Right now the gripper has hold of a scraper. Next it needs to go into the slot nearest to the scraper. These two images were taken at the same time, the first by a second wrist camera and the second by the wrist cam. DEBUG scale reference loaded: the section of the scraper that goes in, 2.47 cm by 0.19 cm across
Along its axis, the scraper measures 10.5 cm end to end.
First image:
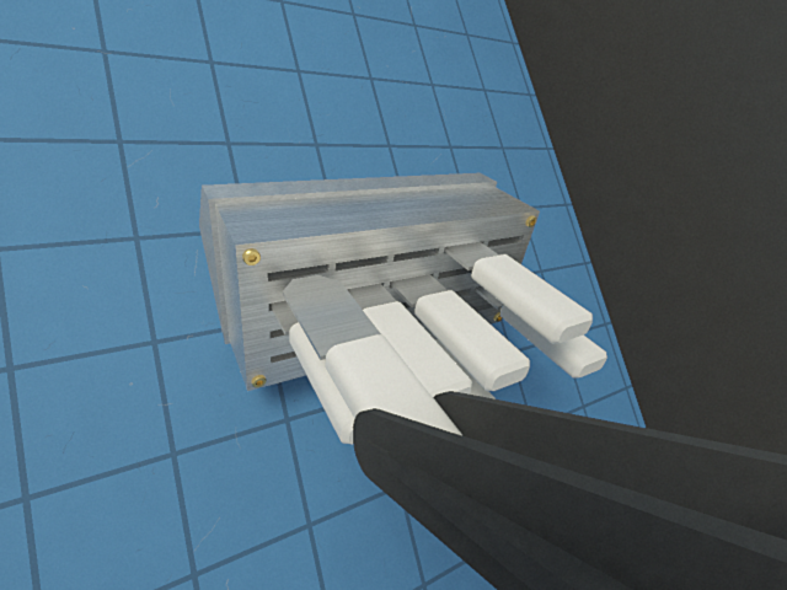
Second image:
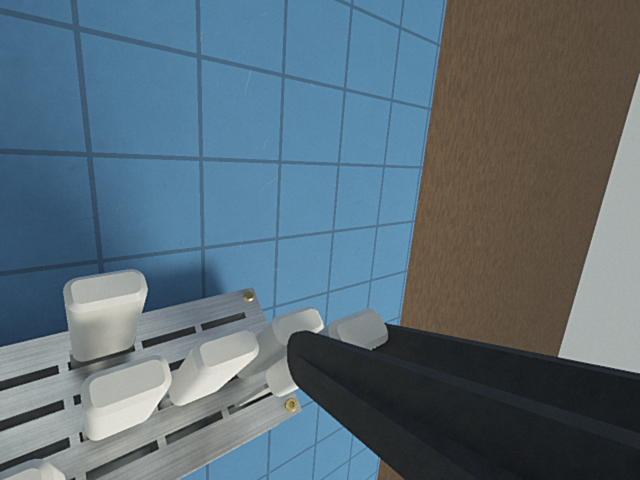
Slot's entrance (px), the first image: [299, 272]
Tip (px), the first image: [305, 278]
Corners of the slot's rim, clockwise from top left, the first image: [267, 273], [328, 264], [328, 272], [267, 281]
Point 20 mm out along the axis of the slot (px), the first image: [315, 297]
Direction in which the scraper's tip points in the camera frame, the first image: [-0.49, -0.53, 0.69]
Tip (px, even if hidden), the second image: [252, 398]
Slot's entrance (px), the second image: [251, 400]
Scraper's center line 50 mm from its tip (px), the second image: [290, 374]
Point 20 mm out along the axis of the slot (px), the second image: [265, 392]
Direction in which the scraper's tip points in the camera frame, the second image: [-0.47, 0.53, 0.70]
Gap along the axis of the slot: 4.4 mm
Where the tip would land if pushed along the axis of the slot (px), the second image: [249, 400]
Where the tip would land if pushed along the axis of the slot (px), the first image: [302, 273]
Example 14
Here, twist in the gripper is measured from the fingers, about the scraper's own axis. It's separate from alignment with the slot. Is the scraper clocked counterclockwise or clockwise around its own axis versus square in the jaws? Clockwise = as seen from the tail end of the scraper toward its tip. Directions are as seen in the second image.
Counterclockwise
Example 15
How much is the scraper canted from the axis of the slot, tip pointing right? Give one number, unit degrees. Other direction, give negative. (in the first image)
0
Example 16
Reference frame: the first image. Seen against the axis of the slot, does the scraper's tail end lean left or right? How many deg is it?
0°
